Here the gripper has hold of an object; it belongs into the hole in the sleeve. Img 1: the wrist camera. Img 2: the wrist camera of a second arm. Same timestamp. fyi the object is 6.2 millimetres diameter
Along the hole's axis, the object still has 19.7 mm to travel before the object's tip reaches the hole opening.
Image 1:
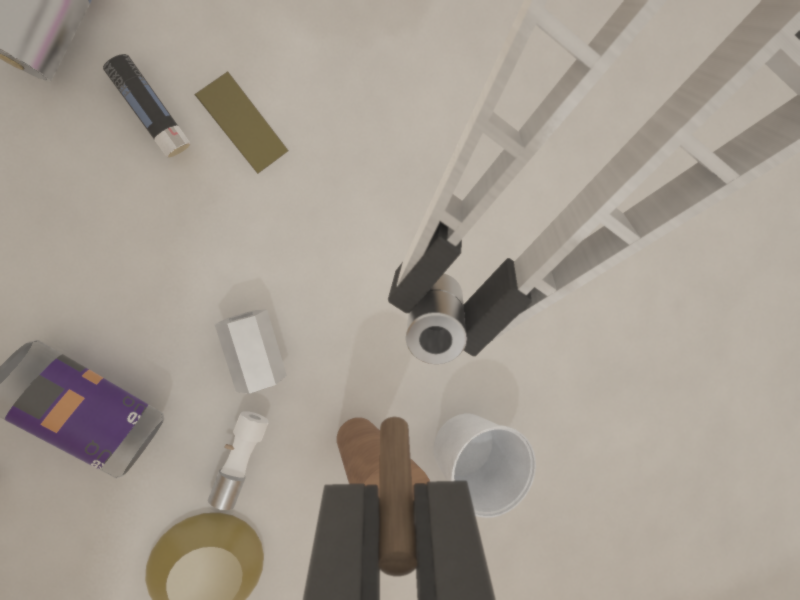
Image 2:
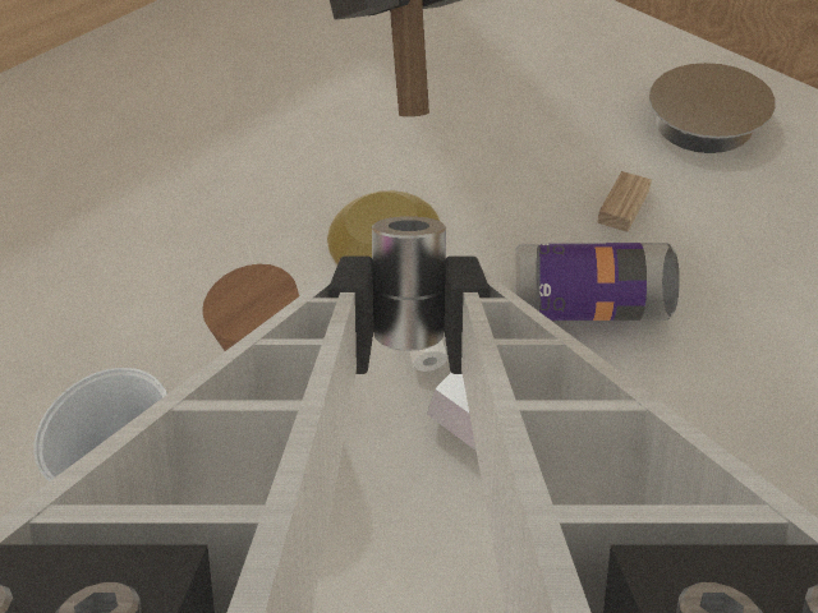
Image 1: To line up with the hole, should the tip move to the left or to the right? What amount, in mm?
8.0 mm right

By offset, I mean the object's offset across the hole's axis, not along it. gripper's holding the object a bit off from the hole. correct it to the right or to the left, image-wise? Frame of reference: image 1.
to the right

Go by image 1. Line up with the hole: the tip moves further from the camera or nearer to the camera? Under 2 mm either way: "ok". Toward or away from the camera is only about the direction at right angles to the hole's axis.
nearer

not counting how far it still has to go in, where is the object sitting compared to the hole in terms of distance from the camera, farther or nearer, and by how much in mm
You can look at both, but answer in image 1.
farther, 10.8 mm

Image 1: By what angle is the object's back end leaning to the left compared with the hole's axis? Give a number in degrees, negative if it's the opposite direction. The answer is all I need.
-6

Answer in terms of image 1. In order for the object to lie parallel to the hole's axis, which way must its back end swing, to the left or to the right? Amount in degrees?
6° left

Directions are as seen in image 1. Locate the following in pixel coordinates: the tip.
(394, 427)

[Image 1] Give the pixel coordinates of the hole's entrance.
(435, 340)

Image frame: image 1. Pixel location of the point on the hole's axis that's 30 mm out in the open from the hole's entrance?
(434, 425)

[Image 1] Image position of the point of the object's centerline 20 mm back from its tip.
(396, 502)

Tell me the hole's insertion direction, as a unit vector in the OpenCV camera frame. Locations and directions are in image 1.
[0.08, -0.47, 0.88]

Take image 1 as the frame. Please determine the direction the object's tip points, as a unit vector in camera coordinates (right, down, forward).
[-0.02, -0.46, 0.89]

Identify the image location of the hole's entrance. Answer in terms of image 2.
(409, 225)

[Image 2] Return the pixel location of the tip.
(414, 113)

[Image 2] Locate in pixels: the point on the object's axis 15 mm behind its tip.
(408, 35)

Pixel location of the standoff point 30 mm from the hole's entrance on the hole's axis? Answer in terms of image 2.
(409, 63)

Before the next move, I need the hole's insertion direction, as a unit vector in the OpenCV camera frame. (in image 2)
[0.00, 0.93, 0.38]

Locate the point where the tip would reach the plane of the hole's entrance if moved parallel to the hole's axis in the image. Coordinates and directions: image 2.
(413, 208)

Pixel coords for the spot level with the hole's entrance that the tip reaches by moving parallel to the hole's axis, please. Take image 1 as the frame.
(400, 373)
